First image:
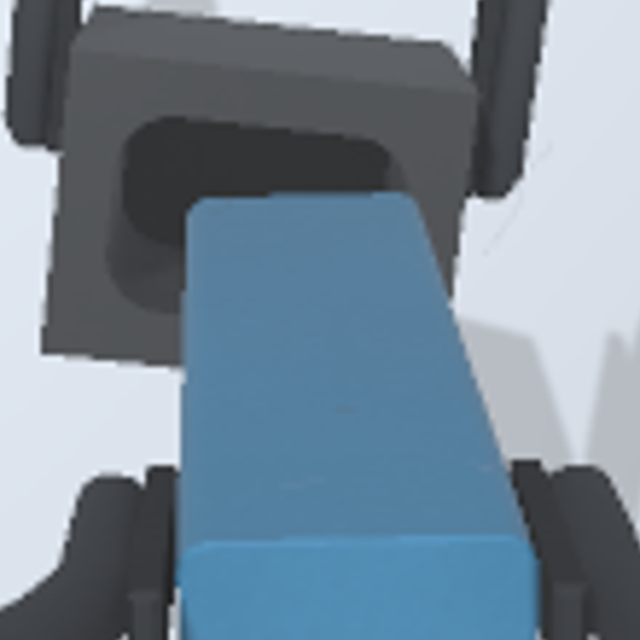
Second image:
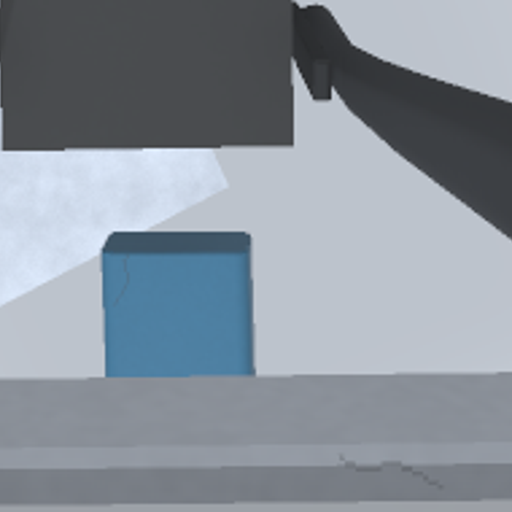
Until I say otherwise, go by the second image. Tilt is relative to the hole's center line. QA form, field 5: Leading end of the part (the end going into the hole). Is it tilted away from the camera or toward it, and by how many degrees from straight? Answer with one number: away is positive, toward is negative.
-2.0°
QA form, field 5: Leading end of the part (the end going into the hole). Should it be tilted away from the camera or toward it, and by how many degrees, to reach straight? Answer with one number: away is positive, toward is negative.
2.0°
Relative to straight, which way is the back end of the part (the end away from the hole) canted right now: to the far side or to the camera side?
Far side
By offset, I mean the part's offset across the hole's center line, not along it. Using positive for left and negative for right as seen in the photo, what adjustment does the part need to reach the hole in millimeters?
+3.3 mm
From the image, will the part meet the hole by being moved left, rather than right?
Yes
